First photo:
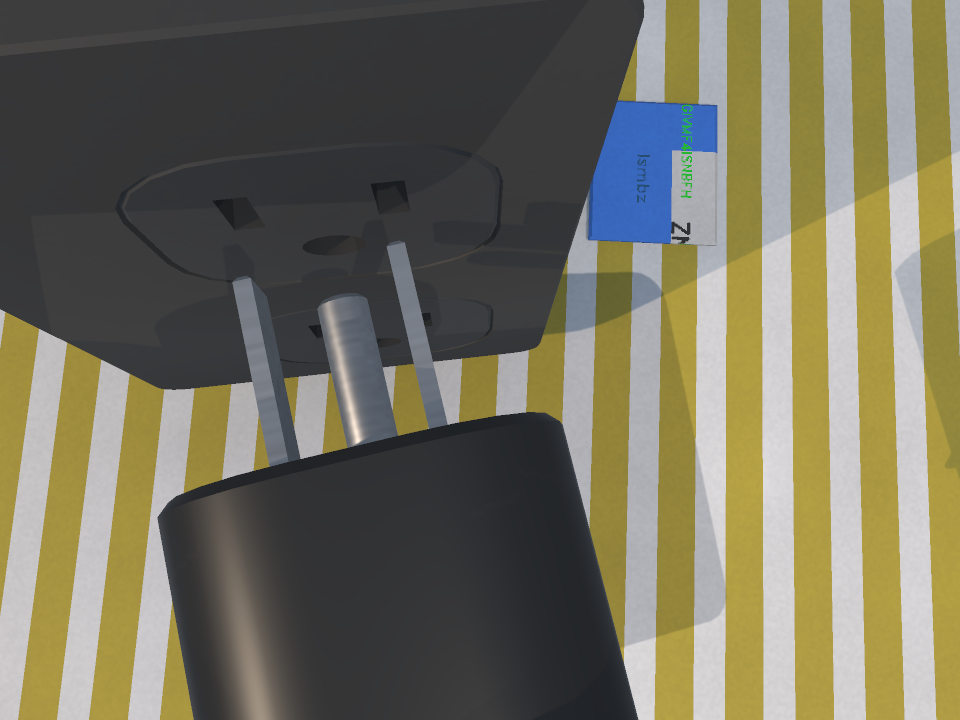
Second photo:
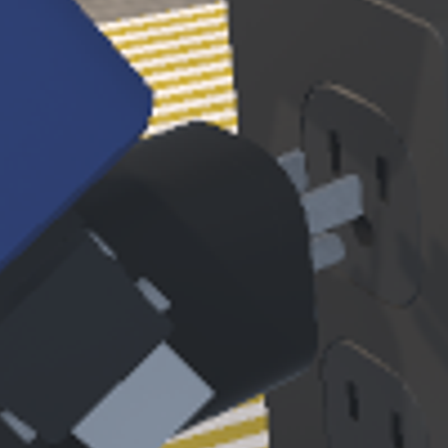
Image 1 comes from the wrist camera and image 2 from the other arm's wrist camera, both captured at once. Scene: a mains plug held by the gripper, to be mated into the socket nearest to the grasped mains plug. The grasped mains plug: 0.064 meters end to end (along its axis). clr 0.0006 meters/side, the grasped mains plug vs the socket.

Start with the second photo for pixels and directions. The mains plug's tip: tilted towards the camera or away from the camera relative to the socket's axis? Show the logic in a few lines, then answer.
If it were straight, the mains plug would be seen about 61° from end-on
It's seen about 56° from end-on
Its back end leans 61 - 56 = 5° towards the camera, so its tip points away from the camera
Final answer: away
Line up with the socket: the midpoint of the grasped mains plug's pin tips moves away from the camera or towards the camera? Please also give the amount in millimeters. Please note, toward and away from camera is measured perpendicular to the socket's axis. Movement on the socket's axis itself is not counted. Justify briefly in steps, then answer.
The second photo: tip at [333, 211], socket at [360, 196]
The first photo: tip at [332, 283], socket at [325, 225]
Let g be the gap along the axis, d the offset away from the second photo's camera, and s the offset downward in the second photo
s ≈ 0.9 mm
In the second photo it looks 4.6 mm out along the axis: 0.87 g + 0.49 d = 4.6
In the first photo it looks 0.2 mm across the axis (right is positive): -0.8 d + 0.6 s = 0.2
Solving: g = 5.0 mm, d = 0.4 mm
Final answer: towards, 0.4 mm
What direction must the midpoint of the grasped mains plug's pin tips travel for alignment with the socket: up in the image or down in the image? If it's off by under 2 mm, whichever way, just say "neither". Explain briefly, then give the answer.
Tip at [333, 211], socket at [360, 196]
Gap along the axis ≈ 5.1 mm
Pushed straight in, it lands at [361, 201]
Its miss has a component of 5.6 px down in the image
Scale that way ≈ 6.48 px/mm
Offset = 5.6 / 6.48 = 0.9 mm
Final answer: neither
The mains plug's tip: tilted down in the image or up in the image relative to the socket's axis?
up
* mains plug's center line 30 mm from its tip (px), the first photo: [407, 621]
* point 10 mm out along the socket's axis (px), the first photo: [334, 335]
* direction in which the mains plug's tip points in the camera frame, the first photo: [-0.23, -0.96, 0.17]
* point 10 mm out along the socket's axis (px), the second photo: [306, 214]
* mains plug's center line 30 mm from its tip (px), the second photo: [175, 279]
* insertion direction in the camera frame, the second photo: [0.74, -0.34, 0.58]
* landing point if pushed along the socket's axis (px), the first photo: [327, 229]
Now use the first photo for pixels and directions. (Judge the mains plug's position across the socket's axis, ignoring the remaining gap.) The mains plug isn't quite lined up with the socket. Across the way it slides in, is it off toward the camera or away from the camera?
away
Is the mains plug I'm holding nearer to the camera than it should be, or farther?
It's farther than it should be.
